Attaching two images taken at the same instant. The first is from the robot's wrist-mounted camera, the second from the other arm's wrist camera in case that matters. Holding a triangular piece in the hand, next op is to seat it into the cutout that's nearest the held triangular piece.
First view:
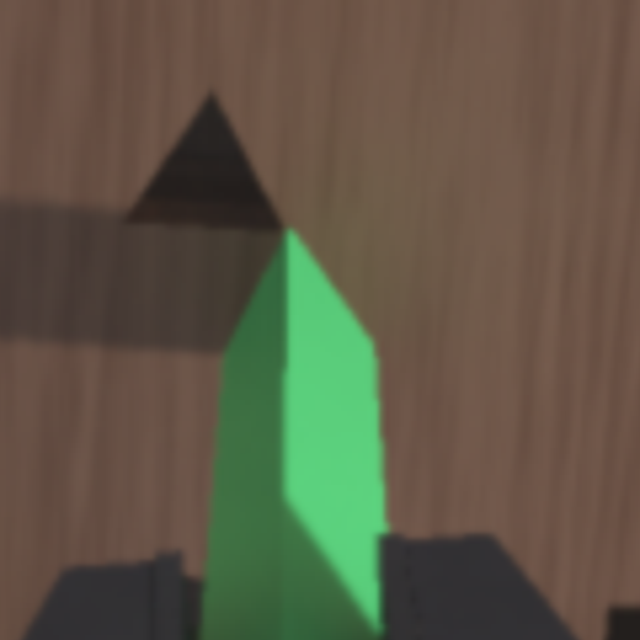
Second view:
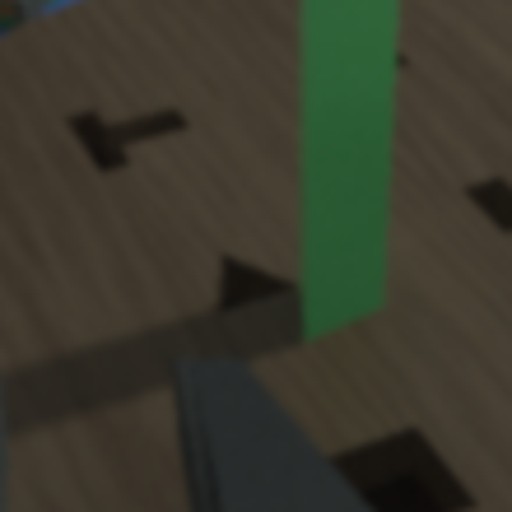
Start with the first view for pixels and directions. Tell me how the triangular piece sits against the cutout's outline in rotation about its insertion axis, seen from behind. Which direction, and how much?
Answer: Counterclockwise, 8 degrees

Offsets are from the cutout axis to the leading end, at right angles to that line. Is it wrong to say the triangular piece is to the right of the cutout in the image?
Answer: No

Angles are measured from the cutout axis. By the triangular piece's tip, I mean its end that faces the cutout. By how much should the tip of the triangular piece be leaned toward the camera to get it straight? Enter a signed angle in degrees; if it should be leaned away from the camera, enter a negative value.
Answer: -2°

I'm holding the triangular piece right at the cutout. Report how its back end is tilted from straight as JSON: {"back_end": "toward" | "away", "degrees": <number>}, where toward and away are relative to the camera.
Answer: {"back_end": "away", "degrees": 2}

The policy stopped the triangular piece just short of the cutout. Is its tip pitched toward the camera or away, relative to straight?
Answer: Its tip is pitched toward the camera.

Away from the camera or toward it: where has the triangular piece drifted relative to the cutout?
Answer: Away from it
